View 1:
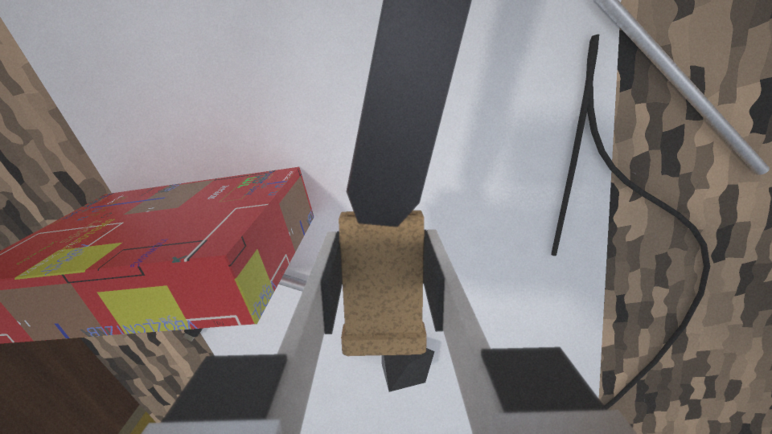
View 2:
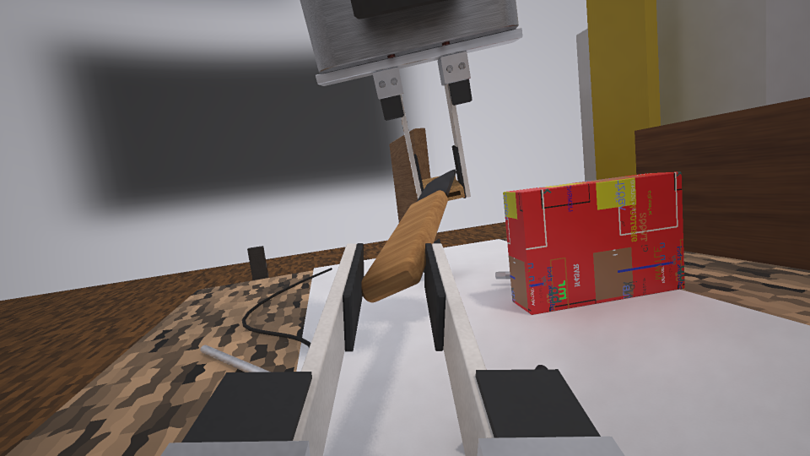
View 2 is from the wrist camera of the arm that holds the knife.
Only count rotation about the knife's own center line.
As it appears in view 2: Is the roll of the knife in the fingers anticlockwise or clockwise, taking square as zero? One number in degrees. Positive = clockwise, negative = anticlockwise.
-31.5
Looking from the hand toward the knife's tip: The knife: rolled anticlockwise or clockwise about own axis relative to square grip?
anticlockwise
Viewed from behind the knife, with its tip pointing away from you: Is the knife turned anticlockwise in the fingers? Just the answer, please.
yes
